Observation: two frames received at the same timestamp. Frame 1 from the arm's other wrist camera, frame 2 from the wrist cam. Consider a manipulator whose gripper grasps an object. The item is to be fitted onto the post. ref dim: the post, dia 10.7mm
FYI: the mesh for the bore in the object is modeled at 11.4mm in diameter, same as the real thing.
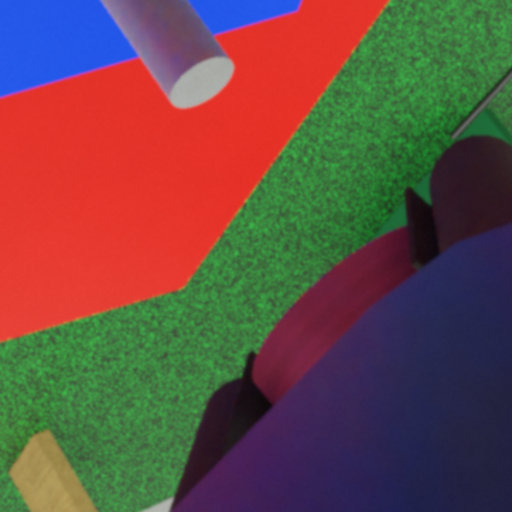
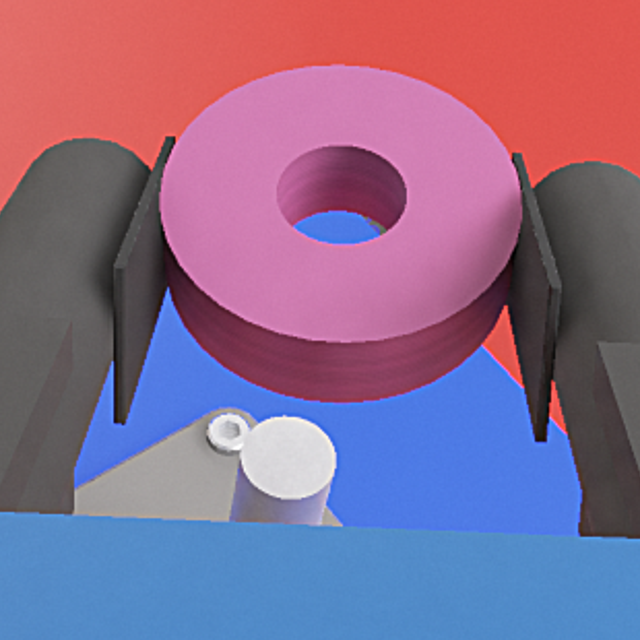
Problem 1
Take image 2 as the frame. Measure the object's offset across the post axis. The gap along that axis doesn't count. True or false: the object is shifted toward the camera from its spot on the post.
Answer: True

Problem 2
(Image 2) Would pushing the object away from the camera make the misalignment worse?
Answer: No

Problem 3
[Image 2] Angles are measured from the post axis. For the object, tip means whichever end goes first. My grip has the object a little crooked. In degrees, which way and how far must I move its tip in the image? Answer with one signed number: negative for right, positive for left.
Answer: 6.1°

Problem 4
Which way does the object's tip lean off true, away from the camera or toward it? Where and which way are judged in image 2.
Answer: Away
